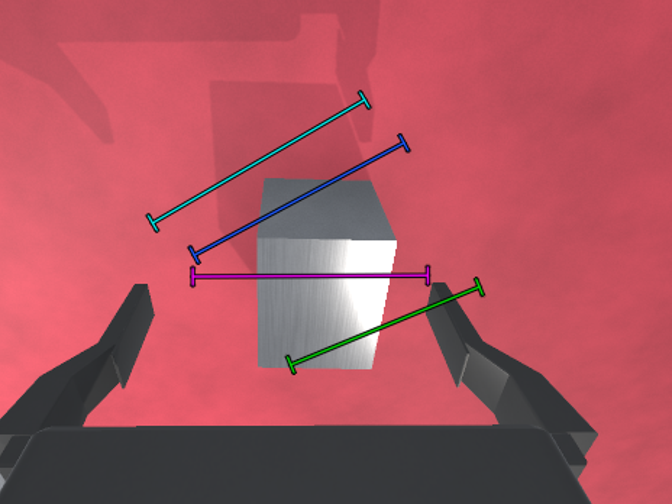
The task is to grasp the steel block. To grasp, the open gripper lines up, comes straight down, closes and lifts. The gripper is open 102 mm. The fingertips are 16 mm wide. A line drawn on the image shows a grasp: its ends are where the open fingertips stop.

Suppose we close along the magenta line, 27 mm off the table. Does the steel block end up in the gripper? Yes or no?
Yes
